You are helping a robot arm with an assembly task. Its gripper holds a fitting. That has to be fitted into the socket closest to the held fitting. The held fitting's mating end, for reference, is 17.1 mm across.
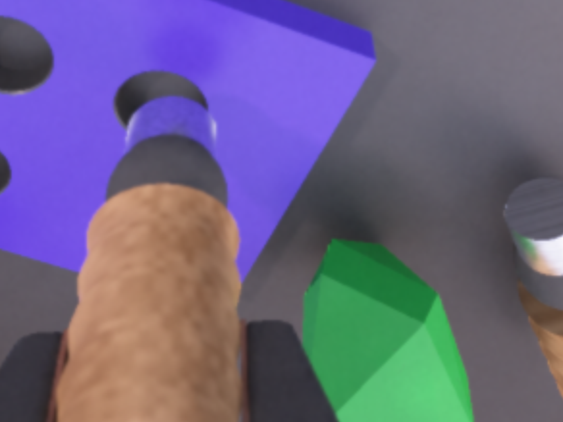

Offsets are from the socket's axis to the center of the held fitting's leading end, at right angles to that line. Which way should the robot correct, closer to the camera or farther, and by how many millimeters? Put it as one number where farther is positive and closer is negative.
+5.8 mm
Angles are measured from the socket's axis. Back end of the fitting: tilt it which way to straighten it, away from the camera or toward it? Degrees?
Away from the camera, 1.5°
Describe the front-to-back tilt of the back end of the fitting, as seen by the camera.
Leaning toward the camera
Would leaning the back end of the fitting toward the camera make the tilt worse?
Yes
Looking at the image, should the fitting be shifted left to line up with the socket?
Yes
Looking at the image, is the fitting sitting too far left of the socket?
No
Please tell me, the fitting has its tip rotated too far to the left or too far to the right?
Too far to the left.
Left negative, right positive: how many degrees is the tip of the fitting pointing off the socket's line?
-3.5°
